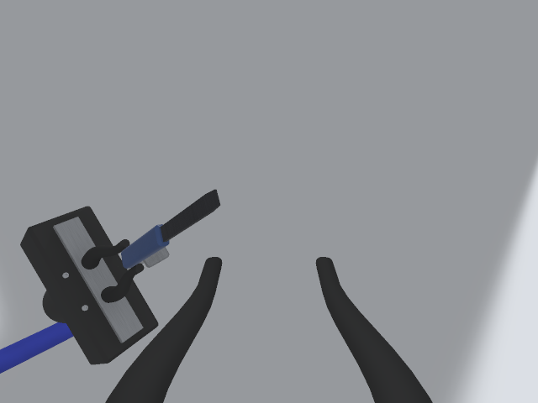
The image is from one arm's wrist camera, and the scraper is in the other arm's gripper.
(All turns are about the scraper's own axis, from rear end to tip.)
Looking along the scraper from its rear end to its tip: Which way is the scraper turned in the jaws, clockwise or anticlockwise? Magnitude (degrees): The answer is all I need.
Anticlockwise, 20°
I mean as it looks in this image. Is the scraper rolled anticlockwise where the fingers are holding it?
No
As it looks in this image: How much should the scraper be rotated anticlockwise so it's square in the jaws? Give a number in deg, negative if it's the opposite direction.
20
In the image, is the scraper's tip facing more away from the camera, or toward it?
Toward
